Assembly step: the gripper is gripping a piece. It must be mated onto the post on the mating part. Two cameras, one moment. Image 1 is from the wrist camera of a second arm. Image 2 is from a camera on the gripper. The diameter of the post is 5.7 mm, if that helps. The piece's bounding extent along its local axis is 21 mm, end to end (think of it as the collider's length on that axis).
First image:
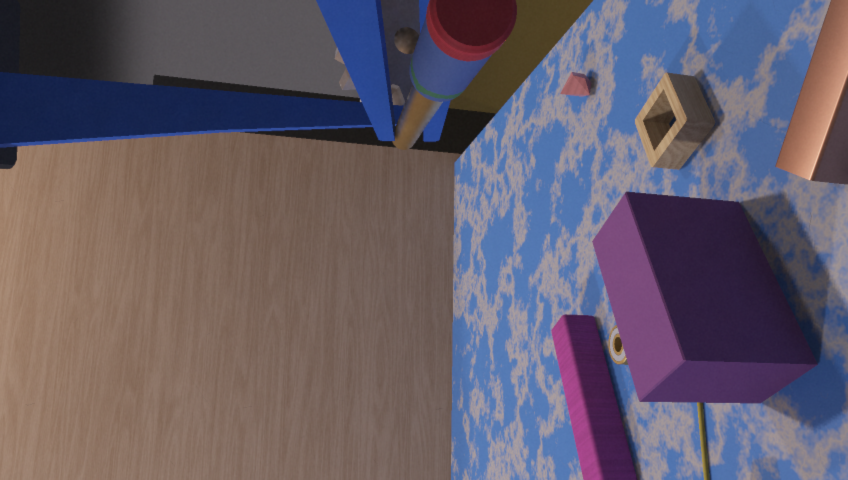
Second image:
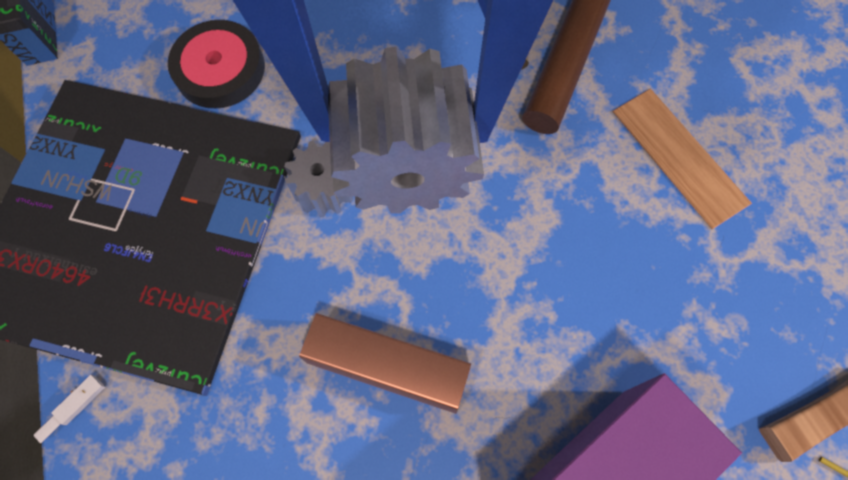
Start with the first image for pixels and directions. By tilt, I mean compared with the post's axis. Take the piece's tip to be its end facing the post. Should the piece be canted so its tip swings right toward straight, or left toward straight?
Left

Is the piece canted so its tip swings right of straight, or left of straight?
Right

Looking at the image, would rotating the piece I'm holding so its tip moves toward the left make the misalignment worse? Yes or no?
No

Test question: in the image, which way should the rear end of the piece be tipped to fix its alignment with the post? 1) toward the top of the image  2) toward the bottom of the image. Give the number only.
1

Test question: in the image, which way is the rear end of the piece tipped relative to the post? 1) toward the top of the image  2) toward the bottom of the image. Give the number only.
2

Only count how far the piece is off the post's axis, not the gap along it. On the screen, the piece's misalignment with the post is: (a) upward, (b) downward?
(a) upward

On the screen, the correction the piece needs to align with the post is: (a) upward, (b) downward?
(b) downward

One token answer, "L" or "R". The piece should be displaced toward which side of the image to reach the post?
L

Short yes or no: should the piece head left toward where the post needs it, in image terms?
Yes

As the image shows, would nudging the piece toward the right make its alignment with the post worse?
Yes
